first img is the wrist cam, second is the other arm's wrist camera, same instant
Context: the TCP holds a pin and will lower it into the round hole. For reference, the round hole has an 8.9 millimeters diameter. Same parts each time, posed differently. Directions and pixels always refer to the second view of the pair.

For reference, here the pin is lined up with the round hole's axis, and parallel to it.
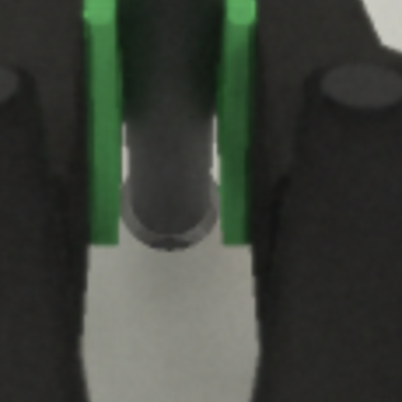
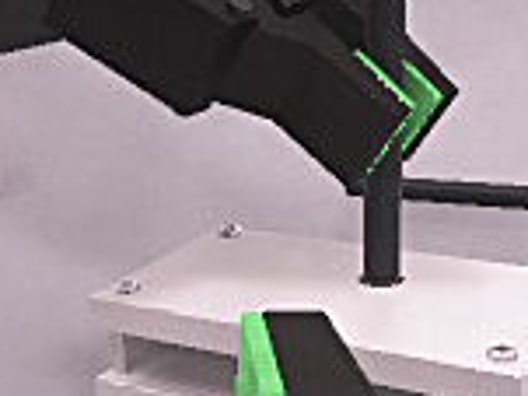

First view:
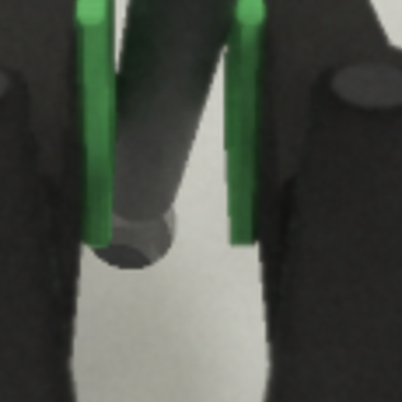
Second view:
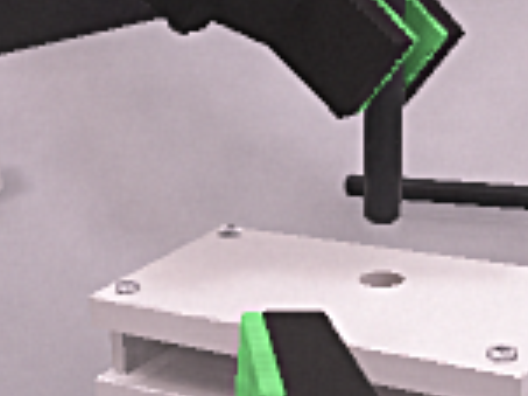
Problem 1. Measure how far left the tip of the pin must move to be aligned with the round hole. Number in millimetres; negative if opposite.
0.0
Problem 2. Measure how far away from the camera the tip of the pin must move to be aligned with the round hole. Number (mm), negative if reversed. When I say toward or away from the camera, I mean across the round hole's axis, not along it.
0.0
